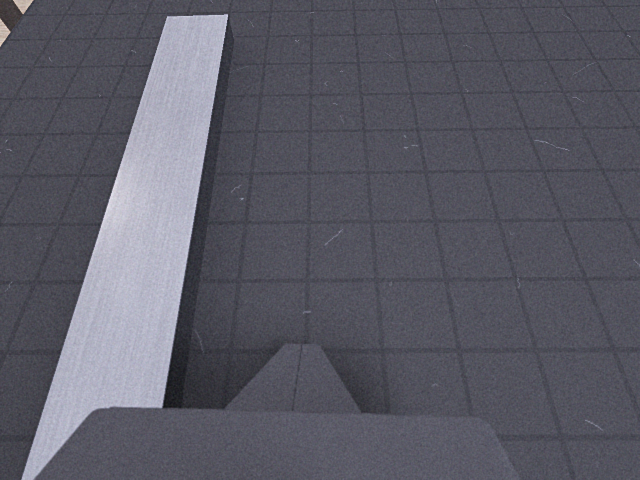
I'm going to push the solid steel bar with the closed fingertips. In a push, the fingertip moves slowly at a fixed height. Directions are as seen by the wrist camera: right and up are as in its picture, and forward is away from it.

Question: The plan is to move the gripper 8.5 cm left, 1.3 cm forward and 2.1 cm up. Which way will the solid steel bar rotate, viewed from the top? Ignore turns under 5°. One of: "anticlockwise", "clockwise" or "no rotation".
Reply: clockwise
